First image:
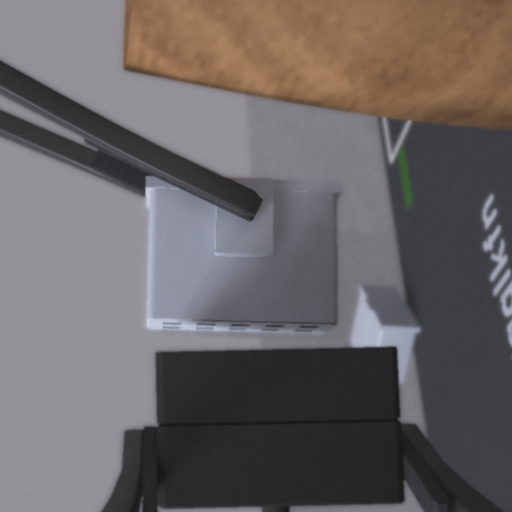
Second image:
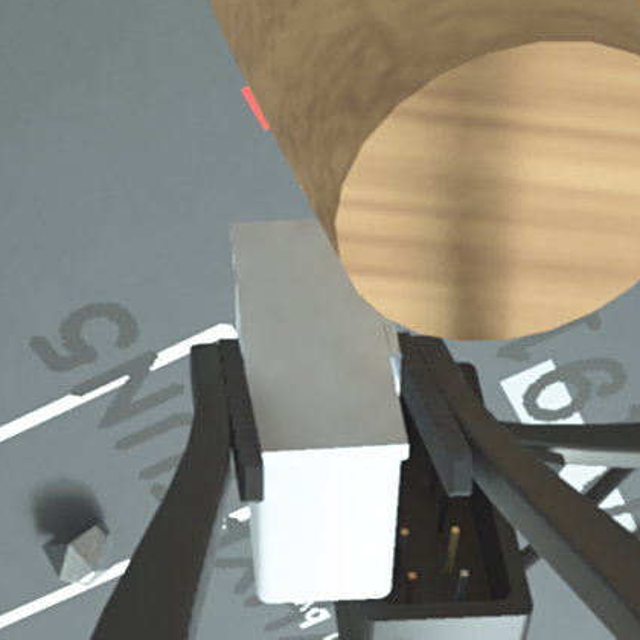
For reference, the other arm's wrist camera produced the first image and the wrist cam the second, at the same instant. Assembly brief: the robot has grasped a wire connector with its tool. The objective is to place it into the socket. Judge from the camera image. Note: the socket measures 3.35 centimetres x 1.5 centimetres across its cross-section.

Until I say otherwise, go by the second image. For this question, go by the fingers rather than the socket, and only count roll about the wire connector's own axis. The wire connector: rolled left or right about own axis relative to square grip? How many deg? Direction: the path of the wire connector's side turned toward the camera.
0 degrees
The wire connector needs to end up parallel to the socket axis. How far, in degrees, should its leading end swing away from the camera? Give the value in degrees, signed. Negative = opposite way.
2
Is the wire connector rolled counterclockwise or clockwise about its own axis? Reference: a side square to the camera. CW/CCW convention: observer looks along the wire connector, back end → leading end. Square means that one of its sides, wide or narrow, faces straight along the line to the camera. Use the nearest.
Counterclockwise
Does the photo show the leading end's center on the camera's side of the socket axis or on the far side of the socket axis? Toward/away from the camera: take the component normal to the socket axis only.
Camera's side
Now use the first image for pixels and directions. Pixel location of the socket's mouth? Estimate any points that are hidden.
(270, 352)
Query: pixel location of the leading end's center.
(239, 327)
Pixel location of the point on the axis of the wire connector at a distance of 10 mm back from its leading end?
(239, 272)
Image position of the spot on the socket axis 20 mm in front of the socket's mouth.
(266, 232)
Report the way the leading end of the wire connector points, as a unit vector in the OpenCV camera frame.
[-0.02, 0.99, -0.15]
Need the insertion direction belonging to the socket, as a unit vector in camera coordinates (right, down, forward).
[0.02, 0.99, -0.13]
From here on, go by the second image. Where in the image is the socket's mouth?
(423, 482)
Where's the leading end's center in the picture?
(308, 482)
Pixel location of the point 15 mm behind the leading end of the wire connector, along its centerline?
(310, 392)
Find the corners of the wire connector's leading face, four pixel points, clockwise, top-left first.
(236, 382), (353, 375), (392, 597), (257, 605)
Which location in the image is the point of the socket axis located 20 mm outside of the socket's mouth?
(439, 370)
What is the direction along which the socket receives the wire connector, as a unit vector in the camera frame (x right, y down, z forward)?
[0.02, 0.75, 0.66]
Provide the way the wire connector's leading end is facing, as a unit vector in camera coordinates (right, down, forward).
[0.04, 0.78, 0.63]
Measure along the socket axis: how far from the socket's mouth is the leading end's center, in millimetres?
6 mm
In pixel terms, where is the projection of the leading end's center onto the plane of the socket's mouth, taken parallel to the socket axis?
(306, 512)
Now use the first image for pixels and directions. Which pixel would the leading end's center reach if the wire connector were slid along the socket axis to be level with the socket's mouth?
(240, 359)
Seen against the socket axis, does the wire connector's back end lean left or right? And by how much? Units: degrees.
3 degrees right
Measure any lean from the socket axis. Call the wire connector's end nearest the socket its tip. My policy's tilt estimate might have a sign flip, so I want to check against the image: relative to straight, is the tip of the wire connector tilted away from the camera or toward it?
The tip is tilted toward the camera.
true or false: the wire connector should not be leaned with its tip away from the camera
false
